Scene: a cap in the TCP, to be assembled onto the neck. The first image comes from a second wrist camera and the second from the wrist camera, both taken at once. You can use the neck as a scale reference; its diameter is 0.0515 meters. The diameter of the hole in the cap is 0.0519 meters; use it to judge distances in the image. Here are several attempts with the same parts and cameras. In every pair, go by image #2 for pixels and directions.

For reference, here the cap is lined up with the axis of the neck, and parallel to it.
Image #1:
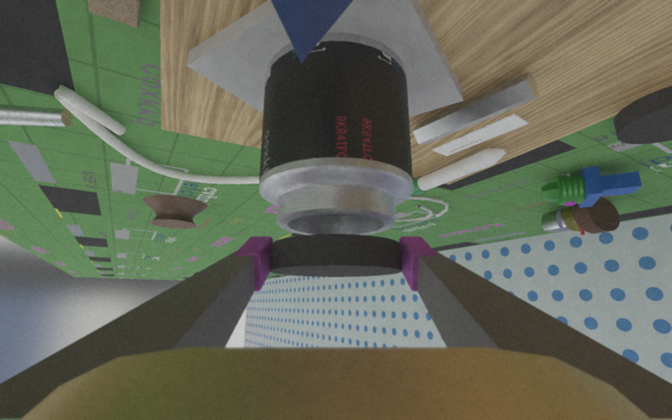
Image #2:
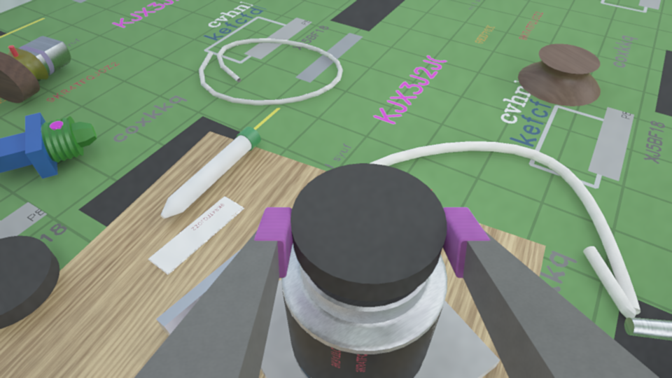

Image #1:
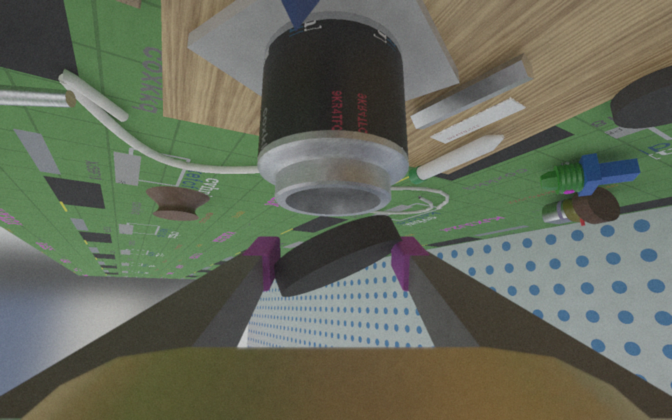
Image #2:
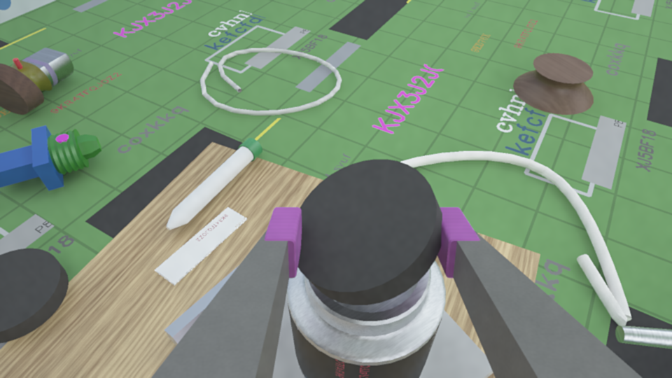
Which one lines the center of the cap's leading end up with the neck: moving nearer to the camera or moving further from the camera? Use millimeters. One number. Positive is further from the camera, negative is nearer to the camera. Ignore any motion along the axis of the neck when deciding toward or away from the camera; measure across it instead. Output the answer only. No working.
0

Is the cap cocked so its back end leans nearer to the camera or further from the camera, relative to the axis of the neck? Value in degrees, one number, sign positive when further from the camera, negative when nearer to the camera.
-7

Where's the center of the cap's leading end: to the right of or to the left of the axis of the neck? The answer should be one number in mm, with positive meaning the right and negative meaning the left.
0
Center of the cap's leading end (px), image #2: (370, 235)

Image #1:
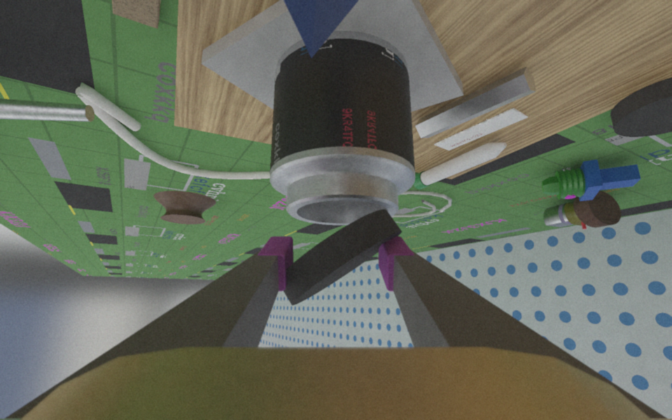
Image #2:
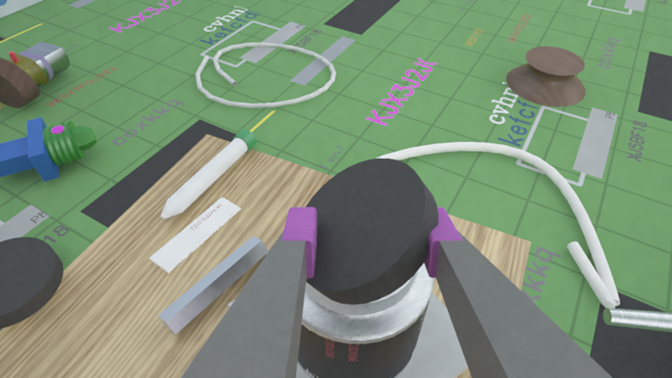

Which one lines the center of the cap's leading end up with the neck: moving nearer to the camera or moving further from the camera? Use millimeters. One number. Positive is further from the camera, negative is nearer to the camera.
7

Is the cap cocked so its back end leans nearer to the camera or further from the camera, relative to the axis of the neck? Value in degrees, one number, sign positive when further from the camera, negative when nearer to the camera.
-5

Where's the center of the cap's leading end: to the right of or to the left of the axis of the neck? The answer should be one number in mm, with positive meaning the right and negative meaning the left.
5
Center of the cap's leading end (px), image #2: (369, 234)

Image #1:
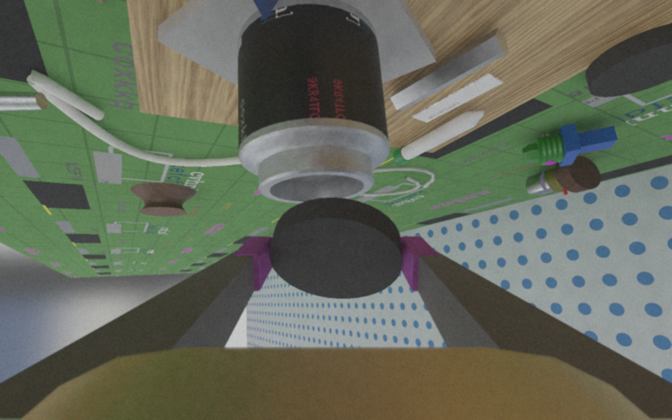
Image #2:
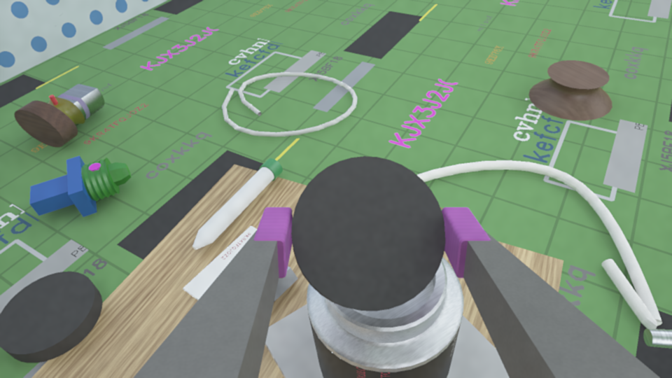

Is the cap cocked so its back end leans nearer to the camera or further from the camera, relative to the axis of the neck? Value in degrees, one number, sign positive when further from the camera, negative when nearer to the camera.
-32

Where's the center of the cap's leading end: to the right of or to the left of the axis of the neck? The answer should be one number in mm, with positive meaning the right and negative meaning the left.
-7
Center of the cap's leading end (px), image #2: (365, 234)
